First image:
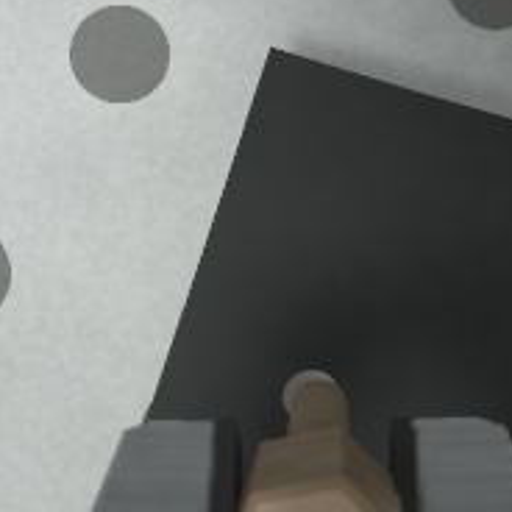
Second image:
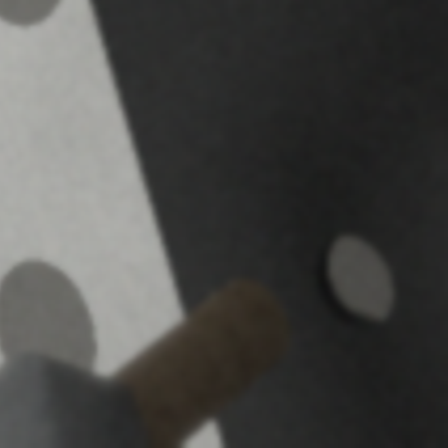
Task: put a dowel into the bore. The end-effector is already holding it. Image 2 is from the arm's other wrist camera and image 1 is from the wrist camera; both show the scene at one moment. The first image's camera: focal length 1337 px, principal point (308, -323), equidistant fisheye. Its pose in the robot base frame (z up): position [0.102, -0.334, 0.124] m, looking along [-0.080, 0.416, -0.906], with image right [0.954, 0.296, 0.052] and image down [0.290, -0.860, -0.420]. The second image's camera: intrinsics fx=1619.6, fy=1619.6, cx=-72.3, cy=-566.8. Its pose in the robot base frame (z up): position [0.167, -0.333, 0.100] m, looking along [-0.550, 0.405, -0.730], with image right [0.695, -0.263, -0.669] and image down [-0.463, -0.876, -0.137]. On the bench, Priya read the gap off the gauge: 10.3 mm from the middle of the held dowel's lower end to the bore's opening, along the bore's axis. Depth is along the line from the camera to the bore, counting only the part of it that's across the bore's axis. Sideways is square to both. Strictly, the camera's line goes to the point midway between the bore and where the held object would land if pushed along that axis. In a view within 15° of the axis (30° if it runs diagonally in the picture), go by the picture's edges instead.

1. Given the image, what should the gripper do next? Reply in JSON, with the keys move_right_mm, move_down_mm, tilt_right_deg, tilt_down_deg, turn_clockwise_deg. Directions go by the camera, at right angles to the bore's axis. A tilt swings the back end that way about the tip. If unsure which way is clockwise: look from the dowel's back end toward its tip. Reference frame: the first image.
{"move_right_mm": 0.0, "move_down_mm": 0.5, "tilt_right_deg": 4, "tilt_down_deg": -7, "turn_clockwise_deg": 0}
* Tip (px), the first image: (319, 405)
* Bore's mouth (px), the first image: (311, 397)
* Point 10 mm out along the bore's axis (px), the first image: (319, 411)
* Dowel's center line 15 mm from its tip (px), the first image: (317, 455)
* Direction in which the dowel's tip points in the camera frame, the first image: [0.02, 0.31, 0.95]
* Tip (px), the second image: (253, 321)
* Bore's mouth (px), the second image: (353, 282)
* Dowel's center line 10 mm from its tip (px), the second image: (148, 408)
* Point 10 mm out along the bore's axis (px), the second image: (261, 329)
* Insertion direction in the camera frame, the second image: [0.67, 0.14, 0.73]
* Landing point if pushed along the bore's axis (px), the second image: (348, 273)
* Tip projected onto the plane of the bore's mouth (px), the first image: (311, 392)
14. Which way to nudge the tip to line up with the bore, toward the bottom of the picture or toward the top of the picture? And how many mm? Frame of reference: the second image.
0.5 mm down
